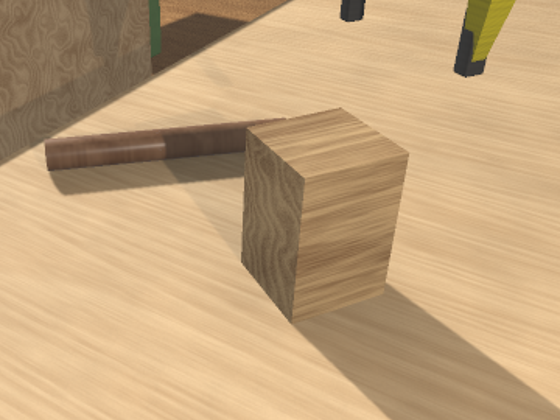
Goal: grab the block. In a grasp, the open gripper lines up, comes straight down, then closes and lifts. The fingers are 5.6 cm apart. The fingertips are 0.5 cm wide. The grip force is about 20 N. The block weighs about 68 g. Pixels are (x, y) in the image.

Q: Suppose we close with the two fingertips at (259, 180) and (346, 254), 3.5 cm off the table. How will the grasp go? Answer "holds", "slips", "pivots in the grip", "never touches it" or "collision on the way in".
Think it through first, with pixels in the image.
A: Way in: clear.
The fingers overlap it by 3.0 cm from their tips.
Width at the pads: 4.0 cm
Once gripped, the pads press on it head-on.
Weight: about 68 g
Center of mass: (316, 213), 0.8 cm horizontally from the middle of where it's gripped
The pads can hold that.
Answer: holds
